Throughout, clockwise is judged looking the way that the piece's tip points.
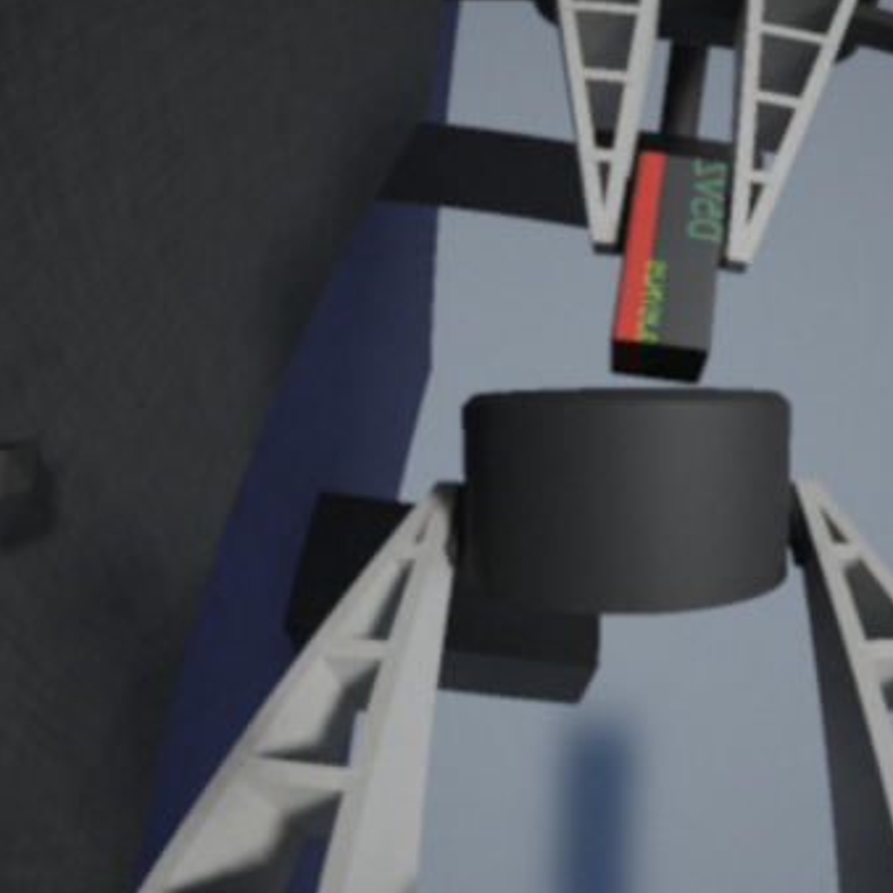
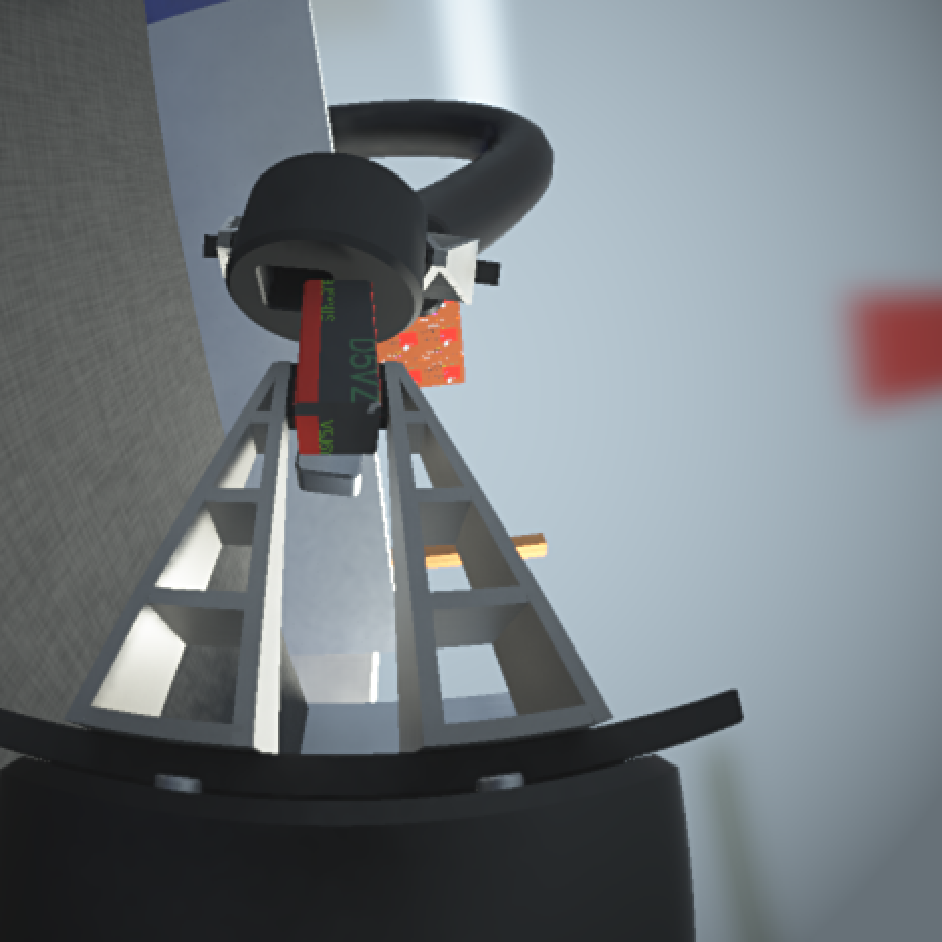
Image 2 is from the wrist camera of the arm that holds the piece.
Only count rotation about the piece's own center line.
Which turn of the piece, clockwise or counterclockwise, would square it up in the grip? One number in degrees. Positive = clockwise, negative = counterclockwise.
0
